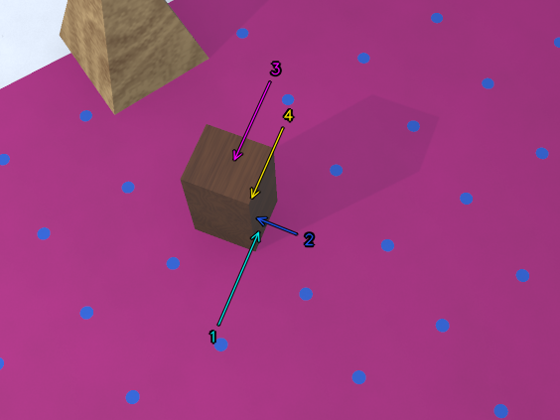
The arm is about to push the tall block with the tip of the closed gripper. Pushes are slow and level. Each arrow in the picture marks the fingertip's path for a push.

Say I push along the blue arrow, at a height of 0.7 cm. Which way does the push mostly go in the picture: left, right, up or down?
left

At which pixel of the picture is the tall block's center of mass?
(232, 190)

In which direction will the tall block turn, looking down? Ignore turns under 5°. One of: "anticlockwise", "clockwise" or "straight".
straight
